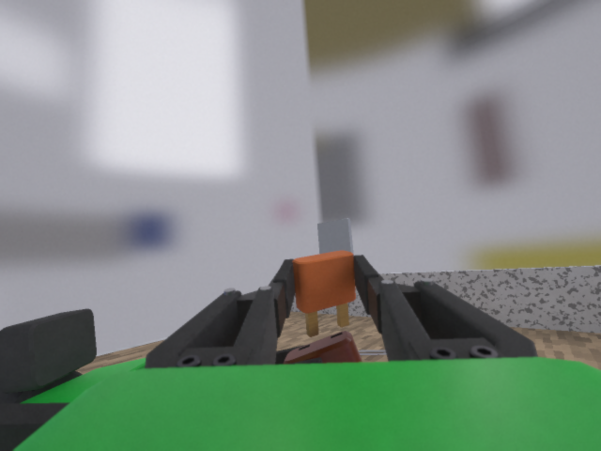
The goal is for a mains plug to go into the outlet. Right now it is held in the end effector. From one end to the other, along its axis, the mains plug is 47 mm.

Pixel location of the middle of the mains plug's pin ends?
(328, 330)

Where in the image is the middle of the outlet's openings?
(320, 341)

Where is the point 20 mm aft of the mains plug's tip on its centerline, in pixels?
(326, 299)

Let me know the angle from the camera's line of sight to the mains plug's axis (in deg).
63.0

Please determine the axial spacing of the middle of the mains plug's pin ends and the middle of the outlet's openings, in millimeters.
5

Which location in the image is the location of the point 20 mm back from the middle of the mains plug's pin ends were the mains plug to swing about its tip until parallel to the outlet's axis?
(316, 299)

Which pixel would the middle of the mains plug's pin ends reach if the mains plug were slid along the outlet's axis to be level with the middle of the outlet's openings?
(331, 338)

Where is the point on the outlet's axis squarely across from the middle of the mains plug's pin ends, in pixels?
(317, 333)

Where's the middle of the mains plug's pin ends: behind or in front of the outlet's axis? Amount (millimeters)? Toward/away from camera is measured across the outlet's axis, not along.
Can't tell exactly from this view: probably between 12 mm in front and 1 mm in front. I'd look again from closer, or from another side.

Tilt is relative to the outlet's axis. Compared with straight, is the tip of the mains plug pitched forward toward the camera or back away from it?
The tip is pitched back away from the camera.

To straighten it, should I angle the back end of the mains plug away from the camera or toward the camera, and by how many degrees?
Away from the camera, 16.6 degrees

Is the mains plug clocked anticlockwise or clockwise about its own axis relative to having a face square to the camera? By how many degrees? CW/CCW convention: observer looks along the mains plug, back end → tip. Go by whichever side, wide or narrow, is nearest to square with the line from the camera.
29.2° anticlockwise

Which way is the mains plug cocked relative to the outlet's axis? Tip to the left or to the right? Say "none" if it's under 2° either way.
Left

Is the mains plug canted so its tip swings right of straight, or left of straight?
Left

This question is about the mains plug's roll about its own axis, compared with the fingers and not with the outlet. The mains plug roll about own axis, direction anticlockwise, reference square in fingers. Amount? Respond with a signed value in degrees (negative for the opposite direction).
+29.2

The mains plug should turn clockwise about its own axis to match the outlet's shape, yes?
Yes

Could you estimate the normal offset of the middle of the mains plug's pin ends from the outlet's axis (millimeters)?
9
